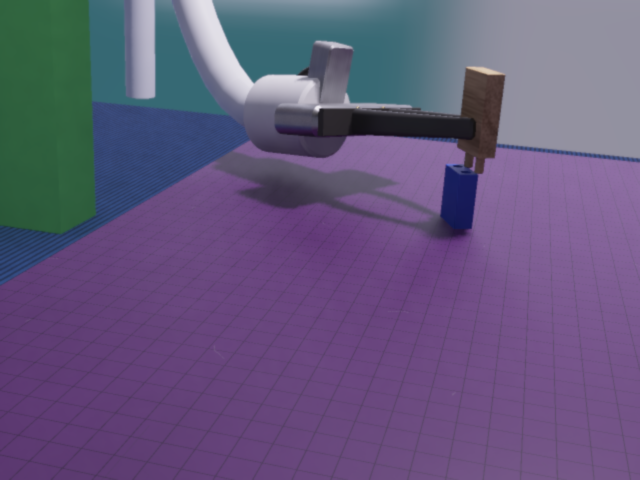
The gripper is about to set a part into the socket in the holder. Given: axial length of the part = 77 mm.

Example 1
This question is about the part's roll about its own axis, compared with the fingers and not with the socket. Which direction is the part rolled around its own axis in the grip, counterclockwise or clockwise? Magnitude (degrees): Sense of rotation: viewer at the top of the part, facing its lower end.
clockwise, 30.4°
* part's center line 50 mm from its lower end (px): (481, 106)
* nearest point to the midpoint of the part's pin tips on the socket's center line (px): (461, 168)
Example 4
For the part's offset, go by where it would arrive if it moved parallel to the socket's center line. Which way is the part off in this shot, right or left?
It's off to the right.
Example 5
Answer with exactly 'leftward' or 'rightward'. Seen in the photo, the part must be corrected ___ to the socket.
leftward
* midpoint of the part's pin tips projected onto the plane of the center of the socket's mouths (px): (473, 170)
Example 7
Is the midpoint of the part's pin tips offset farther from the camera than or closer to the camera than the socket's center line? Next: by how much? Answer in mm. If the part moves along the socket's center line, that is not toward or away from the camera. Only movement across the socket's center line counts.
Can't tell exactly from this view: probably between 12 mm closer and 3 mm farther. I'd look again from closer, or from another side.
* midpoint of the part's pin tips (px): (473, 169)
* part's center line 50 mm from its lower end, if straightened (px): (481, 106)
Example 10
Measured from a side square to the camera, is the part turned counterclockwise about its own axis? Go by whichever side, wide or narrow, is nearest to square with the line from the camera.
yes
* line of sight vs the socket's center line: 76.7°
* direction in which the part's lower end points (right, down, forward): [-0.05, 0.95, 0.32]
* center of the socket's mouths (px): (461, 169)
